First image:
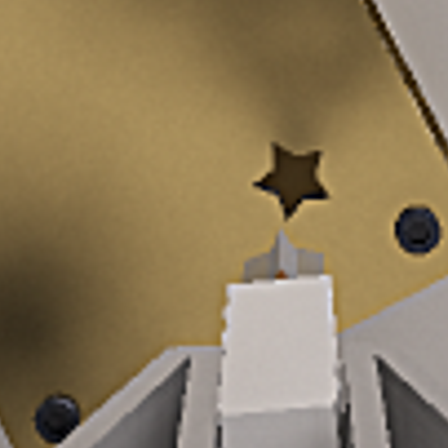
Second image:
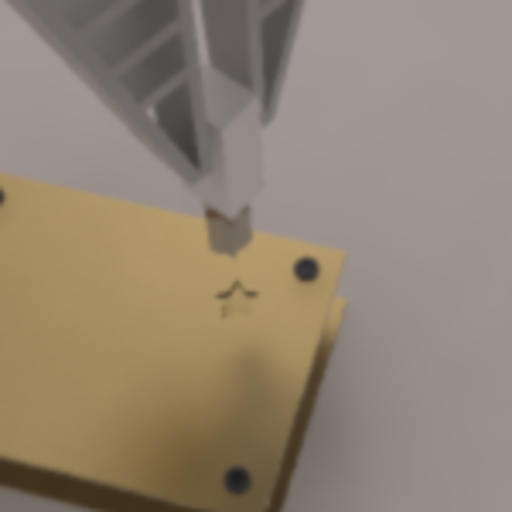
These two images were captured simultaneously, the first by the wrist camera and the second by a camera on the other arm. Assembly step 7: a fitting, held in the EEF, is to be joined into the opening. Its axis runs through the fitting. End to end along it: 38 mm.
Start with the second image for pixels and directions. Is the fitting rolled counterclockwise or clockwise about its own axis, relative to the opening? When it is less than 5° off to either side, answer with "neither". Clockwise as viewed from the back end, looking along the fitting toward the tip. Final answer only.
clockwise
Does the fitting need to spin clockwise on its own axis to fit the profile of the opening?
no
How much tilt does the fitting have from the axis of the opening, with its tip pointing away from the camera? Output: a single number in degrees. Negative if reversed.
0
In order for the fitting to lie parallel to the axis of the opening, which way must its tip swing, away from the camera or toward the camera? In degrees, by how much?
0°
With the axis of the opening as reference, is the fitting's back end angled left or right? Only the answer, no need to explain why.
right
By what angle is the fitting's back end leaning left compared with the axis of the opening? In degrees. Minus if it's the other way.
-2
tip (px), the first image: [284, 260]
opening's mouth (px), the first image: [293, 179]
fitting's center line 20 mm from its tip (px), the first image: [284, 358]
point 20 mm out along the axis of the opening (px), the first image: [287, 247]
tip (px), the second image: [230, 247]
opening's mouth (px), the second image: [237, 300]
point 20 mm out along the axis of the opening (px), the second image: [226, 240]
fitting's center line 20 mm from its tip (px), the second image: [222, 174]
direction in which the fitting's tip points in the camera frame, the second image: [-0.02, 0.45, 0.89]
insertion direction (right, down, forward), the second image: [0.01, 0.44, 0.90]
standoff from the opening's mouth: 20 mm
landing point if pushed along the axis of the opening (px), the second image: [241, 306]
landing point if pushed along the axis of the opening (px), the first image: [290, 191]
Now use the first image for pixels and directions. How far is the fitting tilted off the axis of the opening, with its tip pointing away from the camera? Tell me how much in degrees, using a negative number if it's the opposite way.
-1
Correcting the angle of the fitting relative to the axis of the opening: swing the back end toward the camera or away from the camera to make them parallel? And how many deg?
1° toward
